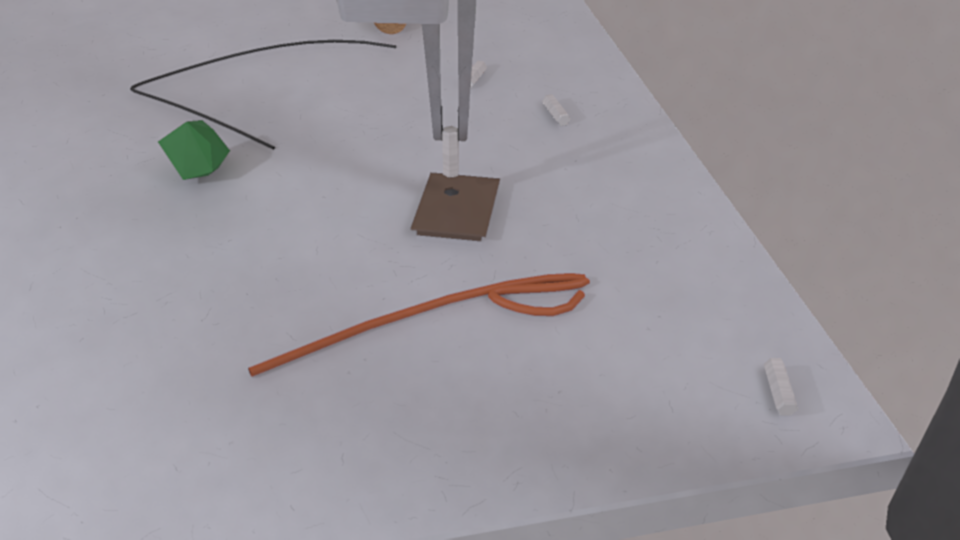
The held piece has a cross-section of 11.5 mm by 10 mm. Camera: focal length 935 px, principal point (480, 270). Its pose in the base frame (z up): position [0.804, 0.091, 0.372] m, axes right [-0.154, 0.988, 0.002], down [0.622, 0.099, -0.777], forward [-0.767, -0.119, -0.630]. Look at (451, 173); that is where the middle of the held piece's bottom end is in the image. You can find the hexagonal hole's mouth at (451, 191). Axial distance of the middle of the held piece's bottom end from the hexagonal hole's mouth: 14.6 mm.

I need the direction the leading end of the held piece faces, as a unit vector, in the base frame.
[0.00, 0.00, -1.00]
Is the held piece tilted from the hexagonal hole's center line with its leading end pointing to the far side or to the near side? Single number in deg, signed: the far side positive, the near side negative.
0.2
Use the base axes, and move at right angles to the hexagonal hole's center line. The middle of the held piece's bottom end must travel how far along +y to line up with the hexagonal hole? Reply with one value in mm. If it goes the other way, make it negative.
0
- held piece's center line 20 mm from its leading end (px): (450, 148)
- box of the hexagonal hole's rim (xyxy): [443, 186, 459, 195]
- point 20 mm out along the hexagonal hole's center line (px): (451, 166)
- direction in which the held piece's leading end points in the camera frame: [-0.01, 0.77, 0.63]
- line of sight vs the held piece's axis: 56.7°
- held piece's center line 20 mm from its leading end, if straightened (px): (450, 148)
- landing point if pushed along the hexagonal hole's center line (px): (451, 191)
